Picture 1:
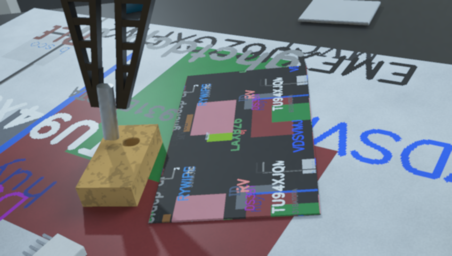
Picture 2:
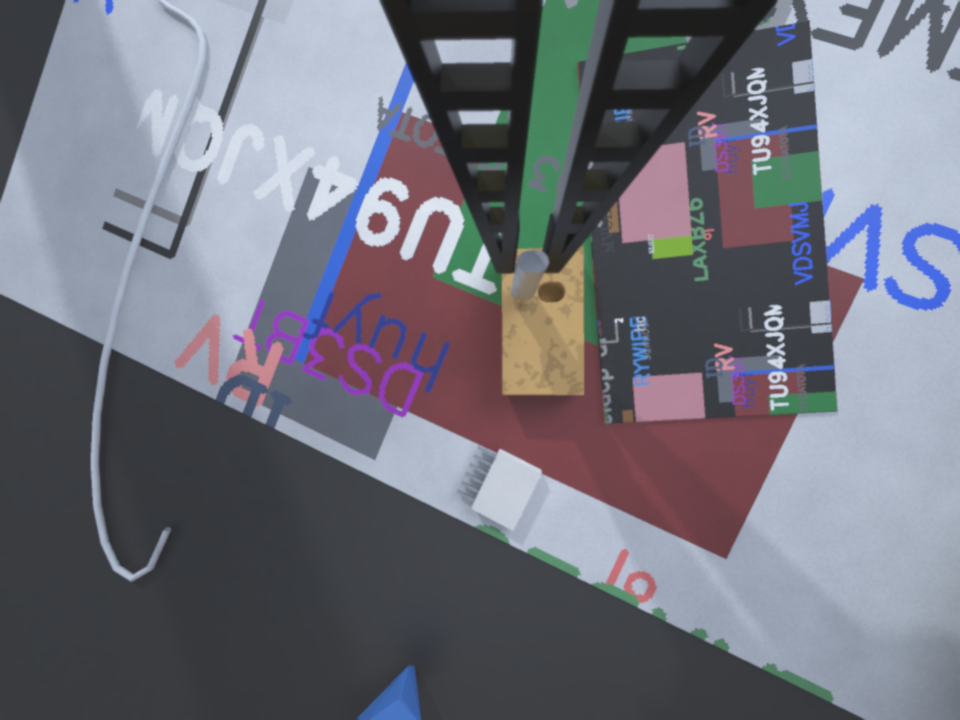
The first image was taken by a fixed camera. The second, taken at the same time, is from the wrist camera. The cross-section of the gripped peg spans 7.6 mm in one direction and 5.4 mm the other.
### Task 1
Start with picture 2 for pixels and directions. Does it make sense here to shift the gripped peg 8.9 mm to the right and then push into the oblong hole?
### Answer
No. Swing the gripped peg's top 6.8 degrees to the left and 6.5 degrees toward the bottom of the picture, pivoting on its lower end. Then make that move, and guide it straight in.
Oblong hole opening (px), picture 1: [130, 141]
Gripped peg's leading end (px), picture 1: [111, 137]
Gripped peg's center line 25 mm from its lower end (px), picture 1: [105, 89]
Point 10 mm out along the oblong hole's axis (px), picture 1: [125, 124]
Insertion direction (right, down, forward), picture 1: [0.14, 0.82, 0.56]
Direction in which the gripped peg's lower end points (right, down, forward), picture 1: [0.01, 0.87, 0.49]
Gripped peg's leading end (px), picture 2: [522, 291]
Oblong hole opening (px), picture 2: [551, 292]
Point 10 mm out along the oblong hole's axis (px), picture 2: [553, 287]
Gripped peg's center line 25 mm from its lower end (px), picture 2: [531, 264]
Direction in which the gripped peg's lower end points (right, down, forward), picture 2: [0.02, 0.10, 1.00]
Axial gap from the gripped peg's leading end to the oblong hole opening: 2.8 mm
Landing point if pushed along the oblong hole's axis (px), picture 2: [522, 293]
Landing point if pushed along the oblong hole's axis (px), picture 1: [113, 142]
